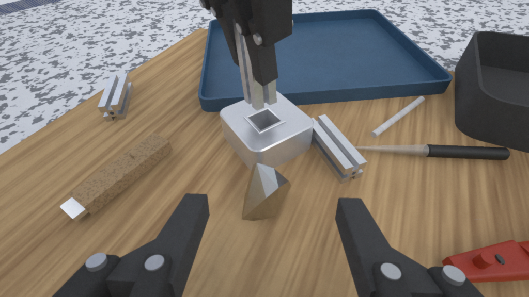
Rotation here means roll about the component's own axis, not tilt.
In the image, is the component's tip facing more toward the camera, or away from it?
Away
